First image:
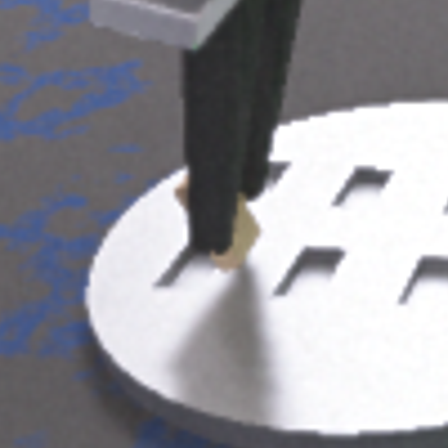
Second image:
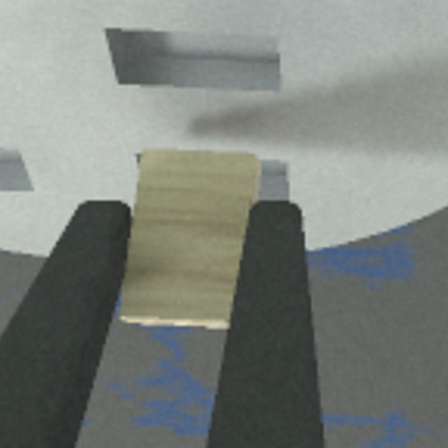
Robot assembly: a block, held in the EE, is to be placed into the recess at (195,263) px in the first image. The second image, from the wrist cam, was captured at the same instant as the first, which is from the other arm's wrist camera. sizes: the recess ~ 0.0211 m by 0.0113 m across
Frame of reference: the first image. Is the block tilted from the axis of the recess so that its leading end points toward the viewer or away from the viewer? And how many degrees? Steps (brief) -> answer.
If it were straight, the block would be seen about 59° from end-on
It's seen about 71° from end-on
Its rear end leans 71 - 59 = 12° away from the viewer, so its leading end points toward the viewer
Answer: Toward, 12°
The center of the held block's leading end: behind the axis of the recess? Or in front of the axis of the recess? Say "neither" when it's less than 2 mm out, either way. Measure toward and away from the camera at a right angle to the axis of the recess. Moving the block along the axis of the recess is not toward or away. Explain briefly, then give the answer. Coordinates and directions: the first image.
The first image: leading end at (243, 253), recess at (195, 263)
The second image: leading end at (203, 154), recess at (214, 179)
Let g be the gap along the axis, d the offset away from the first image's camera, and s the offset to the right in the first image
s ≈ 10.7 mm
In the first image it looks 0.0 mm out along the axis: 0.86 g + 0.51 d - 0.01 s = 0.0
In the second image it looks -2.1 mm across the axis (right is positive): -0.78 d - 0.63 s = -2.1
Solving: g = 3.7 mm, d = -6.0 mm
Answer: In front
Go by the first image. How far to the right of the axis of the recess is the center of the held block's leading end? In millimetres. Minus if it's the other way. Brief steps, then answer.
Leading end at (243, 253), recess at (195, 263)
Gap along the axis ≈ 3.7 mm
Pushed straight in, it lands at (246, 267)
Its miss has a component of 49.2 px to the right
Scale that way ≈ 4.59 px/mm
Offset = 49.2 / 4.59 = 10.7 mm
Answer: 10.7
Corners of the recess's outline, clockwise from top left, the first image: (191, 237), (236, 240), (199, 291), (151, 287)
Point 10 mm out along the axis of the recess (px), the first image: (187, 225)
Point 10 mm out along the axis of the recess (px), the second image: (204, 242)
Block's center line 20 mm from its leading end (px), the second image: (184, 311)
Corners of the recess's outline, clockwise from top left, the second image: (135, 153), (287, 160), (290, 203), (146, 196)
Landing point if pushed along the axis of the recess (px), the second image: (207, 130)
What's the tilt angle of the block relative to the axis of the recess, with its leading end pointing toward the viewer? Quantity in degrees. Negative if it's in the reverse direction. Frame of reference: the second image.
21
